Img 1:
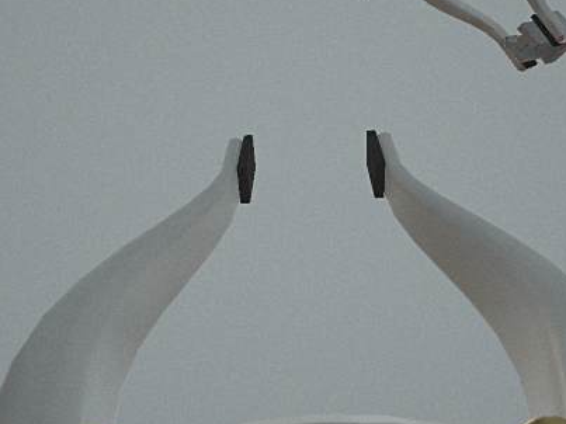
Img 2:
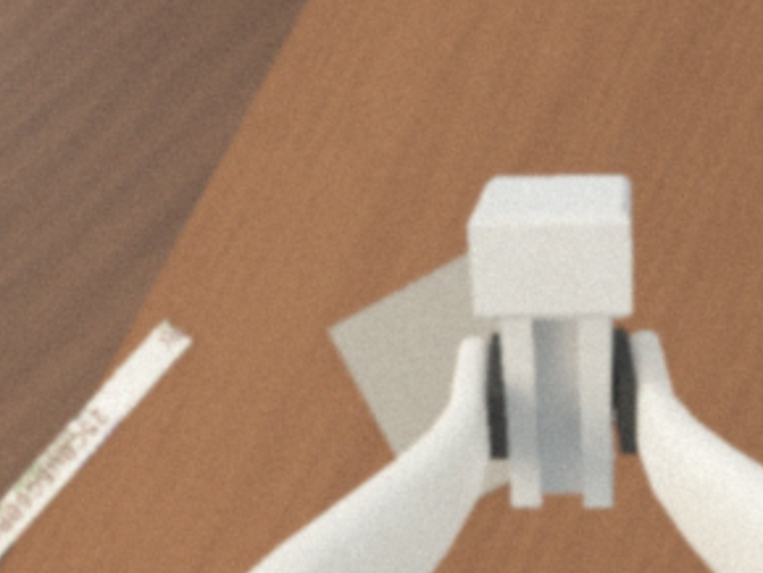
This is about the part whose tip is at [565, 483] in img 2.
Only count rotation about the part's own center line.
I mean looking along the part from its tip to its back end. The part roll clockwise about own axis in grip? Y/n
No
